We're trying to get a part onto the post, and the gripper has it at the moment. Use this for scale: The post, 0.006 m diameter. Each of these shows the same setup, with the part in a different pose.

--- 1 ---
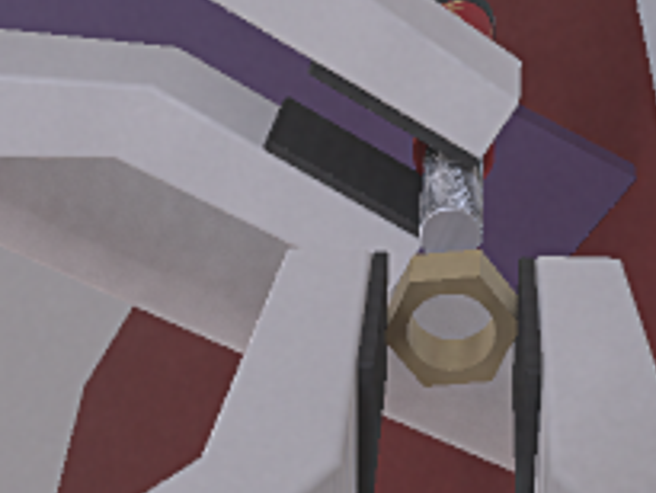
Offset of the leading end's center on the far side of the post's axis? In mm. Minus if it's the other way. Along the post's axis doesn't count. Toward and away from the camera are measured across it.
-1
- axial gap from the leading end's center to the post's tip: 14 mm

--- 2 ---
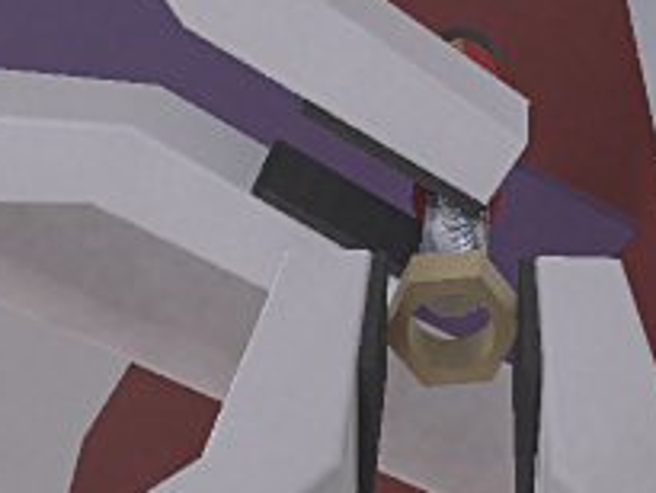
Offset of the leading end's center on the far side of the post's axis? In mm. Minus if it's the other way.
0
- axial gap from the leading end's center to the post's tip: 3 mm

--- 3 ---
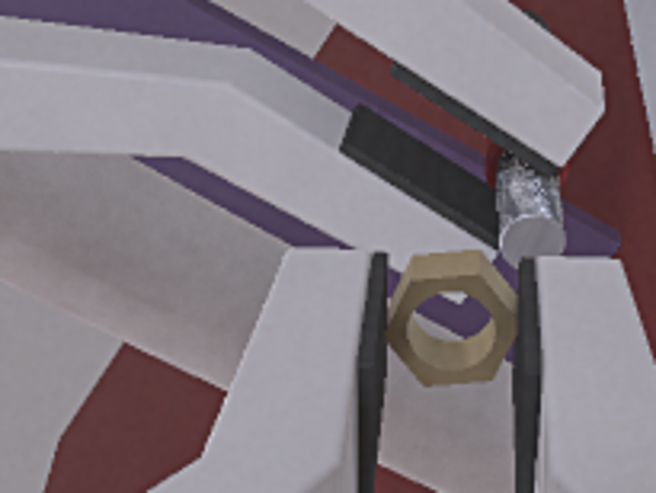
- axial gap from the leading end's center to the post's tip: 11 mm

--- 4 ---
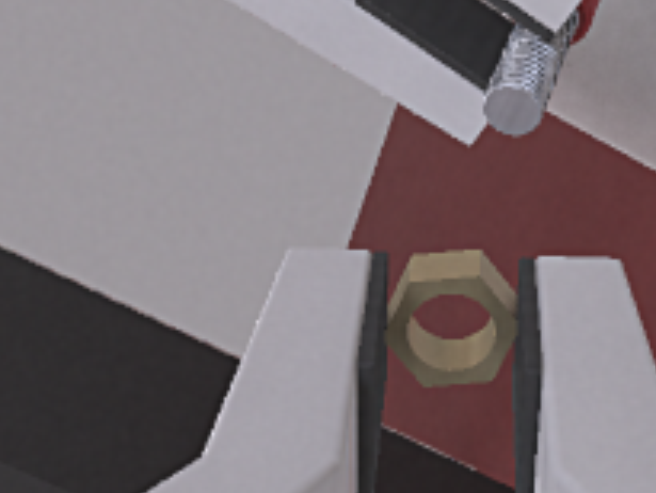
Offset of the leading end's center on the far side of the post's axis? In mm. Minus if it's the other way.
1
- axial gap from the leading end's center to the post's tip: 27 mm
